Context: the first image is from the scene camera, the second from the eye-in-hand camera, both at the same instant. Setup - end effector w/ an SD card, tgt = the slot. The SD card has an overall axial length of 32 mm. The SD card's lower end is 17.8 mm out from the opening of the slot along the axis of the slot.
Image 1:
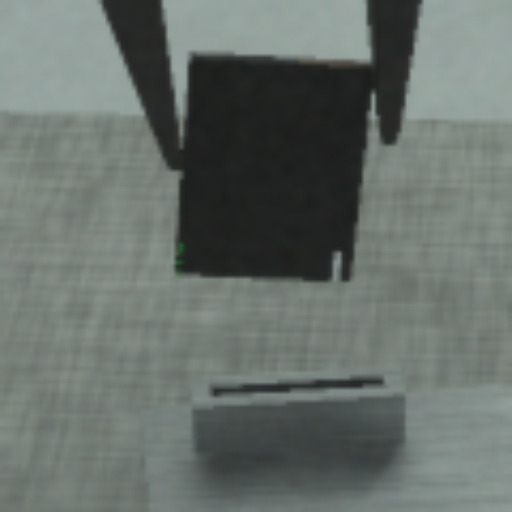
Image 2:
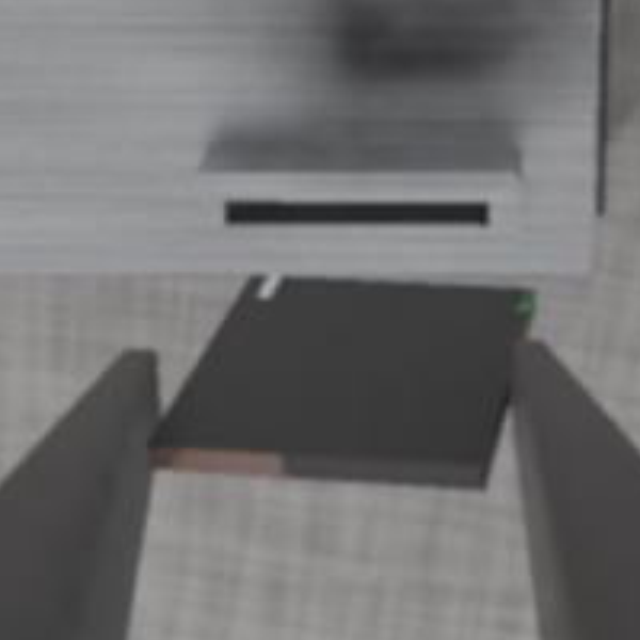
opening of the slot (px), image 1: (297, 386)
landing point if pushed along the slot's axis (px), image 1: (266, 387)
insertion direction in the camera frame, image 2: [0.08, -0.40, 0.91]
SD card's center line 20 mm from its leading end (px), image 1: (274, 143)
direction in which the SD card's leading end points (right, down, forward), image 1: [-0.11, 0.79, 0.60]

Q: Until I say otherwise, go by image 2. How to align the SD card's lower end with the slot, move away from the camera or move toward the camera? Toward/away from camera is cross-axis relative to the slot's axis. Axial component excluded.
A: away
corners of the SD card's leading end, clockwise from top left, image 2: (251, 273), (536, 286), (536, 310), (252, 296)
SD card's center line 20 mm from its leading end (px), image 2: (346, 394)
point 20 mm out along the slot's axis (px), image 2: (337, 300)
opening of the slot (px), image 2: (356, 213)
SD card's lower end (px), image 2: (392, 291)
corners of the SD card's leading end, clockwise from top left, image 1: (173, 268), (349, 275), (350, 283), (174, 275)

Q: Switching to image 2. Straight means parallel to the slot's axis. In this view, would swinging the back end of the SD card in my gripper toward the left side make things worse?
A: Yes

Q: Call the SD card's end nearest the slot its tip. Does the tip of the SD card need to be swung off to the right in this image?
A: No.
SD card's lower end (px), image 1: (262, 275)
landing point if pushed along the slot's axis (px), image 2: (404, 214)
